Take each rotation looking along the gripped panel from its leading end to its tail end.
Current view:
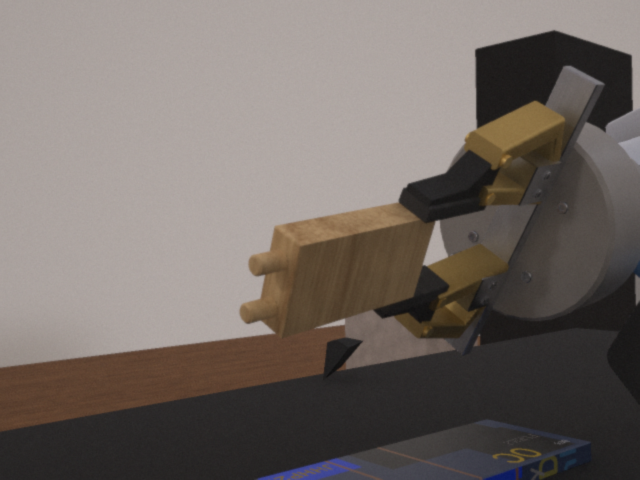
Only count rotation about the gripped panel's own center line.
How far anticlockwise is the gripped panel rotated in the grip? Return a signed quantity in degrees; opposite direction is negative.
7
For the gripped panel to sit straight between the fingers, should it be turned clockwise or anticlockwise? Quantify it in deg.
Clockwise, 7°
